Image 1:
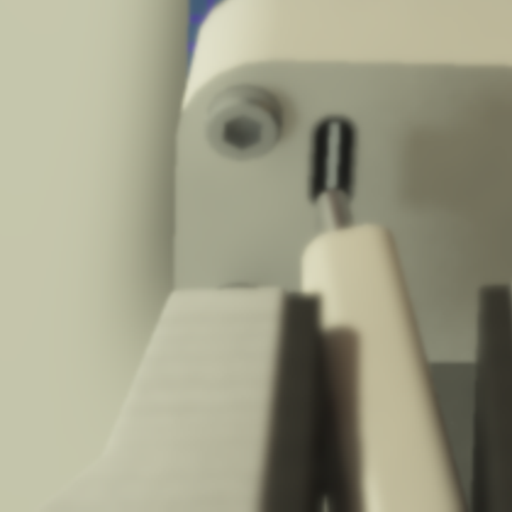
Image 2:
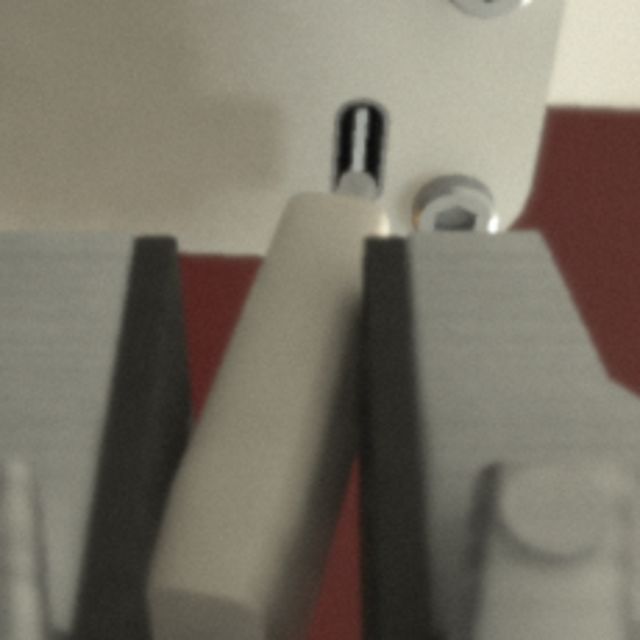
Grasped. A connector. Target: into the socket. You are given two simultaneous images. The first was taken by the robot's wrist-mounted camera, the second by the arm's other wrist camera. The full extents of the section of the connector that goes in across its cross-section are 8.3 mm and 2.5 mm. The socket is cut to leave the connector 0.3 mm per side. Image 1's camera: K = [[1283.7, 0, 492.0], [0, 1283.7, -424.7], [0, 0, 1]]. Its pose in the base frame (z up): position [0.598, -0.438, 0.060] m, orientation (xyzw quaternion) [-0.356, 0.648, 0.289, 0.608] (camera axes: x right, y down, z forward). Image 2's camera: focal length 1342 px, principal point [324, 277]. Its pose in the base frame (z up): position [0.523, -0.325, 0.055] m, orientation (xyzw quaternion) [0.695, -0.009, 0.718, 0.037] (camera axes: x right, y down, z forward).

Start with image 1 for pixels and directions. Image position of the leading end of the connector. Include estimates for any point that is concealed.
[331, 229]

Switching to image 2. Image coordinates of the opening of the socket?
[359, 154]

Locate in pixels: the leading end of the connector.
[358, 218]

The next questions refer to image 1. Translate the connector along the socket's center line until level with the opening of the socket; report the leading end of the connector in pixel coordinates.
[335, 162]

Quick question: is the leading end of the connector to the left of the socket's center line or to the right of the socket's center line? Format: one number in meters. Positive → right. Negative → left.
0.0002

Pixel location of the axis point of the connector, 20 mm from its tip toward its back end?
[384, 471]

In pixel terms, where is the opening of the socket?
[332, 163]

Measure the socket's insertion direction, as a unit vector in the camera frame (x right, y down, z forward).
[-0.07, -0.28, 0.96]

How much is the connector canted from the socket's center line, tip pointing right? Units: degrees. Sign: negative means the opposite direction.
-12

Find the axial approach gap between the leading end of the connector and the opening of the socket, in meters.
0.0073 m

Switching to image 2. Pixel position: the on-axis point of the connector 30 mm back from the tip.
[245, 560]

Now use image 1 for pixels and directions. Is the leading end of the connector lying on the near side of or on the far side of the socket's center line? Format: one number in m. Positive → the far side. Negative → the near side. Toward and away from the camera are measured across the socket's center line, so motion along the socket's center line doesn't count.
-0.0001

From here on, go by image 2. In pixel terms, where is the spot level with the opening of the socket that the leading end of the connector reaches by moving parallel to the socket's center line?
[356, 154]

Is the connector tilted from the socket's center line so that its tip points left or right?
Right

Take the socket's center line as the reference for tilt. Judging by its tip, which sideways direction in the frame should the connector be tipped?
Left

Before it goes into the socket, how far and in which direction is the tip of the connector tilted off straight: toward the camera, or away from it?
2° away from the camera
